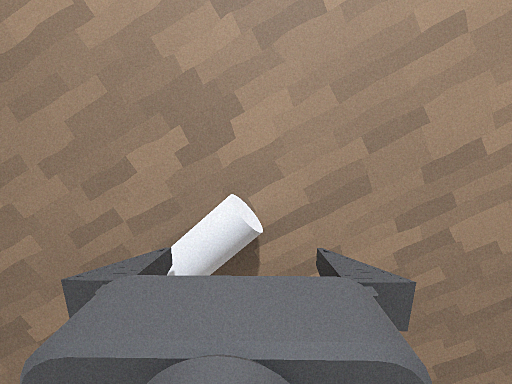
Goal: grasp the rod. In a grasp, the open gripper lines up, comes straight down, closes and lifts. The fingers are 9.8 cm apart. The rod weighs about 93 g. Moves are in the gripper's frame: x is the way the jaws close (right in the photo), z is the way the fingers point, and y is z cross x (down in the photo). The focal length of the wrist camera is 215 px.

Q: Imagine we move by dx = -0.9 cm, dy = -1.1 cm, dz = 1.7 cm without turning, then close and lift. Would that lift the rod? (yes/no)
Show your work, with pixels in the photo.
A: Open fingertips: (167, 230) and (298, 231)
Their height above the table: 2.9 cm
Way in: clear.
The fingers overlap it by 0.9 cm from their tips.
They meet a corner or a slope.
That's too steep for friction to hold.
Answer: no
